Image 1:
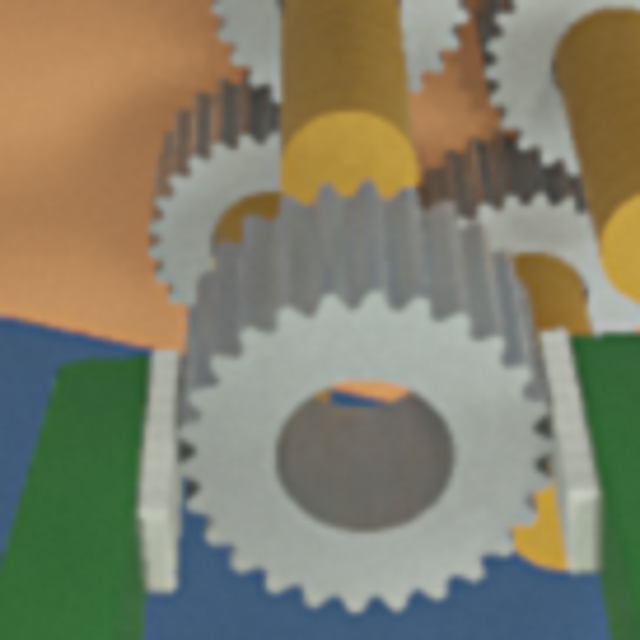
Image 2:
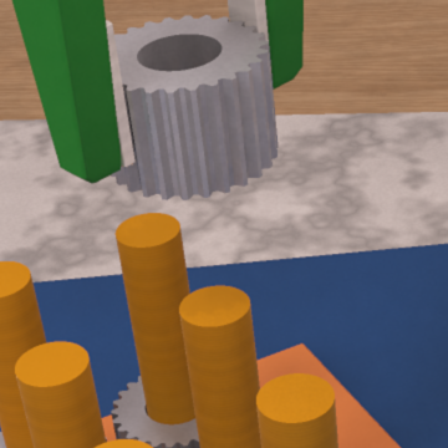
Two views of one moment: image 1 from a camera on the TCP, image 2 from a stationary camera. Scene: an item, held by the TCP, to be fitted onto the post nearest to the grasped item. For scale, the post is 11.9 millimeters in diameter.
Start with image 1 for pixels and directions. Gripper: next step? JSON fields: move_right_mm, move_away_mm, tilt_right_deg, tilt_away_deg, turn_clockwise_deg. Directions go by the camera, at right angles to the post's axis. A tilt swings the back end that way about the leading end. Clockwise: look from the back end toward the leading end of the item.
{"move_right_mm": -0.2, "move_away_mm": 0.0, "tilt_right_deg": 0, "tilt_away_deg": 0, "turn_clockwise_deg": 0}
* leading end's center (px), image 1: (358, 336)
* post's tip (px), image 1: (348, 174)
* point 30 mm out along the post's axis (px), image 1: (356, 348)
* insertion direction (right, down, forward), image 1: [0.04, -0.47, 0.88]
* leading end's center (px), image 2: (193, 156)
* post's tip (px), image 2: (214, 305)
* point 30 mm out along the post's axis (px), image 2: (193, 144)
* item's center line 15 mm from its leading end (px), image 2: (181, 65)
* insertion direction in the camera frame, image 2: [0.09, 0.79, 0.61]
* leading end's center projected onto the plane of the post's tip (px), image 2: (213, 306)
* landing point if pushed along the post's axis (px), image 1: (351, 174)

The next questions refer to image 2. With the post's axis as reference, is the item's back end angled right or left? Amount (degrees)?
0 deg
